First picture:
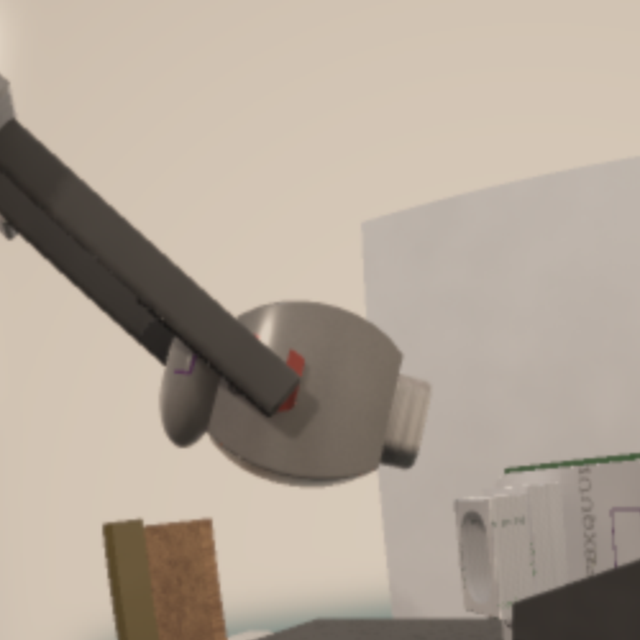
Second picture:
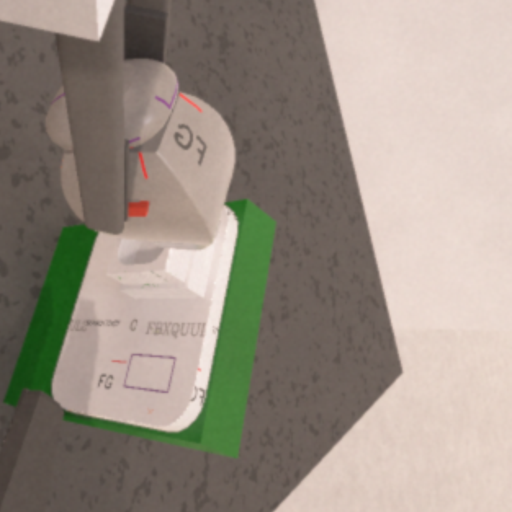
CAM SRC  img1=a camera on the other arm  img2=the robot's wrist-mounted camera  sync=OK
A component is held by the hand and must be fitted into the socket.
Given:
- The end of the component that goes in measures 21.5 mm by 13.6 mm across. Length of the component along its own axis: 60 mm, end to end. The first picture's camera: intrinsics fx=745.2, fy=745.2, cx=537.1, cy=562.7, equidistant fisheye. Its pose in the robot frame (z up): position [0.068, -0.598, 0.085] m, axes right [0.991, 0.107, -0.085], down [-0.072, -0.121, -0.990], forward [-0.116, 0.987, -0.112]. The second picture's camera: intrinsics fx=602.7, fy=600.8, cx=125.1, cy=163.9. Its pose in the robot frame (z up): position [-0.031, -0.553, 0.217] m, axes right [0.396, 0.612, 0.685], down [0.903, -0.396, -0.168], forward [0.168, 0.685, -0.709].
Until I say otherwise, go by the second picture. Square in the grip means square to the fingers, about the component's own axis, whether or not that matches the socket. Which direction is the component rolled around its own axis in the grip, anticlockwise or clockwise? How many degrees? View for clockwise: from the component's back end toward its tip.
0 degrees
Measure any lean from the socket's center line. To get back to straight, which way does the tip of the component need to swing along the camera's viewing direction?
Toward the camera
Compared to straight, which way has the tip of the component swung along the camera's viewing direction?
Away from the camera
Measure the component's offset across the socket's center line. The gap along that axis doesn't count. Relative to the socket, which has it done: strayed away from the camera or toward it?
toward
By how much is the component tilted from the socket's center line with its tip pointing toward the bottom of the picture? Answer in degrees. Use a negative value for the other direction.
15
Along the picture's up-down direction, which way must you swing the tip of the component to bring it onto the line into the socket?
Upward
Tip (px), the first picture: (419, 426)
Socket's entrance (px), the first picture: (475, 557)
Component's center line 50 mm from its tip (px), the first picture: (210, 378)
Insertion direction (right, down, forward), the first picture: [0.86, -0.13, 0.49]
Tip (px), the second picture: (185, 230)
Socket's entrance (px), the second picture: (141, 244)
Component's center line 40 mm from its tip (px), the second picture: (132, 141)
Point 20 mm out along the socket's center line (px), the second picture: (101, 218)
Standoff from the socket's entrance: 14 mm
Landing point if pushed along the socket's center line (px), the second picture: (213, 250)
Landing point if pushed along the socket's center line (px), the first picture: (471, 423)
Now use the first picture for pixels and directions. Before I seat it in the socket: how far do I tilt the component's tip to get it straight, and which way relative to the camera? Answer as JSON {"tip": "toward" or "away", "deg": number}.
{"tip": "away", "deg": 8}
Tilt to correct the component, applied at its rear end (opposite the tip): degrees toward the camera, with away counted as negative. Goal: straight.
8°
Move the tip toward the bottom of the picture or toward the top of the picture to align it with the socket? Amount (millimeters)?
Down, 33 mm
